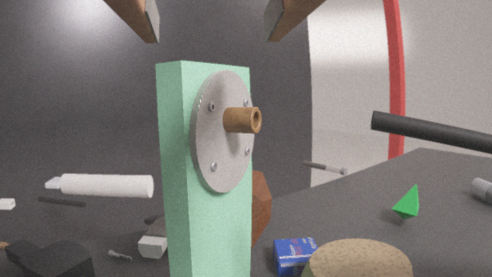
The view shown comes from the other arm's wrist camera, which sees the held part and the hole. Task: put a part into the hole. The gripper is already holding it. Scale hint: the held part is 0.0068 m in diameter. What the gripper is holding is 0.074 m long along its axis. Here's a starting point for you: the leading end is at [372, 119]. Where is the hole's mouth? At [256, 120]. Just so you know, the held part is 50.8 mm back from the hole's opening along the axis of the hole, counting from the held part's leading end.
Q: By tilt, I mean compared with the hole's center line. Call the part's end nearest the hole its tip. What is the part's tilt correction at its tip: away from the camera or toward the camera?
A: The tip needs 6.4° away from the camera.
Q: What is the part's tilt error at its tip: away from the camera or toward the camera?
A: The tip is off by 6.4° toward the camera.
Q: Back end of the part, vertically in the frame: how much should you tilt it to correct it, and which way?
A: 8.7°, up
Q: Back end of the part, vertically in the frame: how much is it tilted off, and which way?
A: 8.7°, down
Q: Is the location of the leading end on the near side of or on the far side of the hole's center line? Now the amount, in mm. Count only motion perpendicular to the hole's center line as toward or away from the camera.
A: near side, 14.4 mm
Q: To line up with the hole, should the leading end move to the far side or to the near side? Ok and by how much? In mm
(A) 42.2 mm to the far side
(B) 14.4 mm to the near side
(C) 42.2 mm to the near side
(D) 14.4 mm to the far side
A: D
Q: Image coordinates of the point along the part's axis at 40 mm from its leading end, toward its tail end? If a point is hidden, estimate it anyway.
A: [471, 139]
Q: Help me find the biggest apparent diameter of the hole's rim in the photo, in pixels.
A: 16 px
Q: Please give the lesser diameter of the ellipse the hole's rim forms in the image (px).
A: 6 px
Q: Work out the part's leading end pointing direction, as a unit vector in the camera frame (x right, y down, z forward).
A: [-0.87, -0.17, 0.46]
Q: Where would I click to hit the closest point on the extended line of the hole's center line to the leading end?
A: [372, 123]
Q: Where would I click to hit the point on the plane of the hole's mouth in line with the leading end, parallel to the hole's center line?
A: [243, 117]
